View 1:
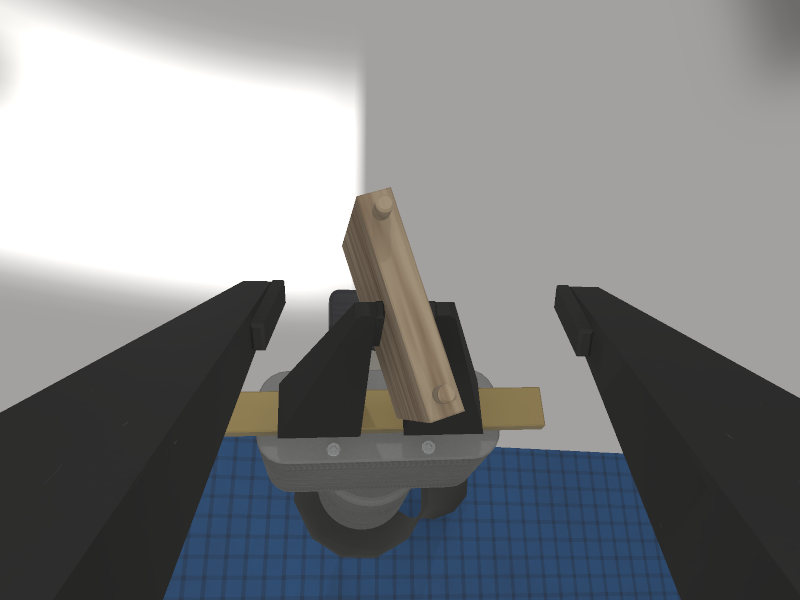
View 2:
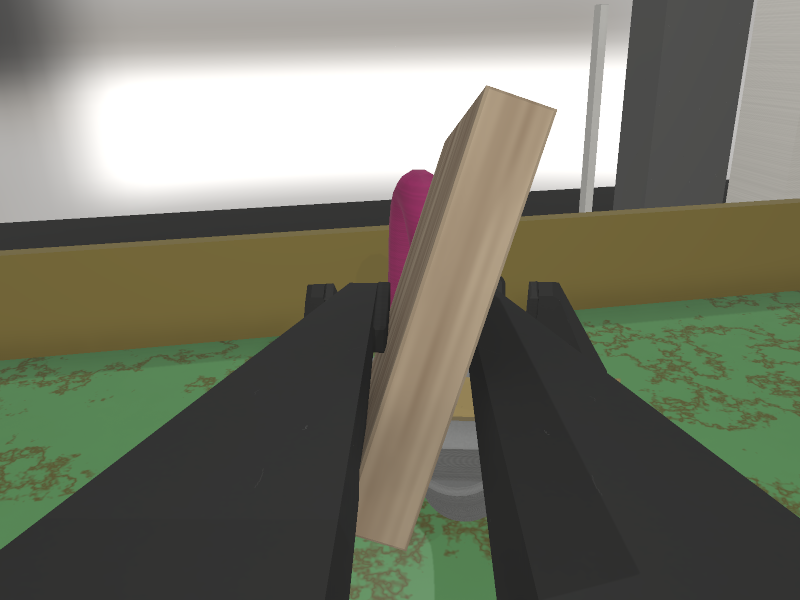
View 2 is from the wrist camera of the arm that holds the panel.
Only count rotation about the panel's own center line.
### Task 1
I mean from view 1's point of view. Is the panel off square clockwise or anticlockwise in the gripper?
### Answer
anticlockwise

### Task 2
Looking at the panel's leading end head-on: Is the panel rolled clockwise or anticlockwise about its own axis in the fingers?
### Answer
anticlockwise

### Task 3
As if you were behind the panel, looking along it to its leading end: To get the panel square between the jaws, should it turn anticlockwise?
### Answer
yes
